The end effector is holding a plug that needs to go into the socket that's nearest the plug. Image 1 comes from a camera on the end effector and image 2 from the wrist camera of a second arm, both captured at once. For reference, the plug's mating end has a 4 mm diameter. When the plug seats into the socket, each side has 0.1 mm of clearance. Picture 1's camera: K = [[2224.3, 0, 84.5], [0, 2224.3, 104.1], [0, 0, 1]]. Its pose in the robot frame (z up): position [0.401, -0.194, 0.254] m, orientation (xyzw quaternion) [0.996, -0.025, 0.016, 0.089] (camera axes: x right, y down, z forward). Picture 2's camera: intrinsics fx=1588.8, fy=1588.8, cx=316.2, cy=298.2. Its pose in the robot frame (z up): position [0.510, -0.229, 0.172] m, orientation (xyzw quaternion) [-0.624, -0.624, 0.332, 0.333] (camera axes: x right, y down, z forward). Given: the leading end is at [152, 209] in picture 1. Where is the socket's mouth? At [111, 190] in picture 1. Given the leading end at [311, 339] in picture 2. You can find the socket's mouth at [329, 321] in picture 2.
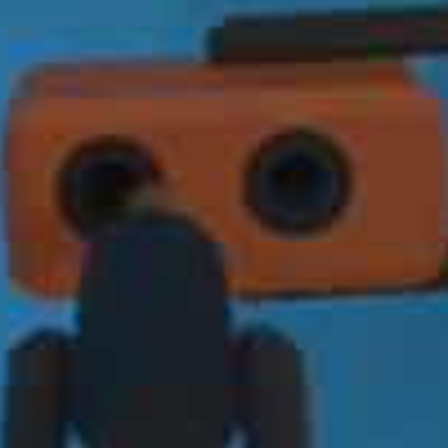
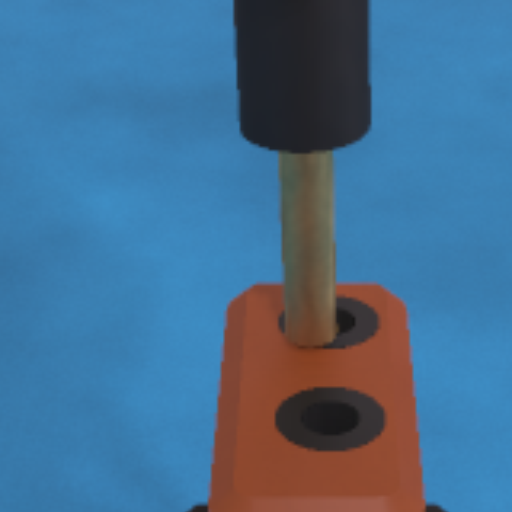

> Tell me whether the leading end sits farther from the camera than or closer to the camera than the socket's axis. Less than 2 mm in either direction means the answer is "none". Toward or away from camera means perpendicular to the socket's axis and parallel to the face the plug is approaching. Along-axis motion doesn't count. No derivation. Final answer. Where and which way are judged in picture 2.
closer

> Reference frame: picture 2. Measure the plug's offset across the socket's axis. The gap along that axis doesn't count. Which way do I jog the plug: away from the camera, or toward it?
away

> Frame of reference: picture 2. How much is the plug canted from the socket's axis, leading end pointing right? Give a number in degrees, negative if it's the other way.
1

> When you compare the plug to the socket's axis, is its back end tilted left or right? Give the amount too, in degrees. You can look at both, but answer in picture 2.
1° left
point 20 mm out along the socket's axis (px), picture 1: [110, 261]
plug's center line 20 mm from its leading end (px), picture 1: [153, 289]
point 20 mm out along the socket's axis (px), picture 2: [330, 86]
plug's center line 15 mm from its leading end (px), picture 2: [306, 163]
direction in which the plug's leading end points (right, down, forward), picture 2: [0.02, 0.86, 0.50]
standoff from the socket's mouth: 0.02 cm
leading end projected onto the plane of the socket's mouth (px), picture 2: [311, 341]
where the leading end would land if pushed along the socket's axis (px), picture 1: [152, 208]

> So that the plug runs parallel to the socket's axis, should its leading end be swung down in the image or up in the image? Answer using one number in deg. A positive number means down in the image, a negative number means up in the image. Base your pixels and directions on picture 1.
1
